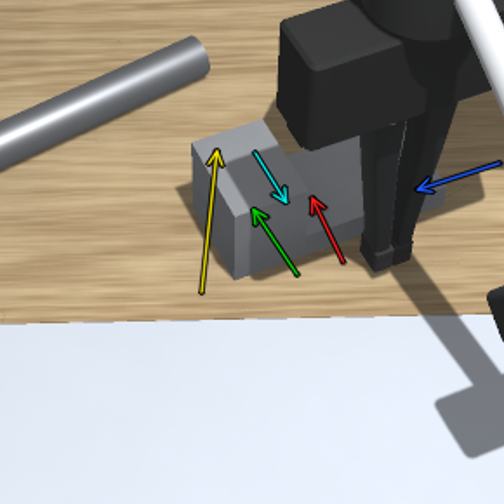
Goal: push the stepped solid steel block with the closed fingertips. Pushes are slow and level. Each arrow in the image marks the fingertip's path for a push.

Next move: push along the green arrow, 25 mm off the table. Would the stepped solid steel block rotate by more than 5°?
Yes
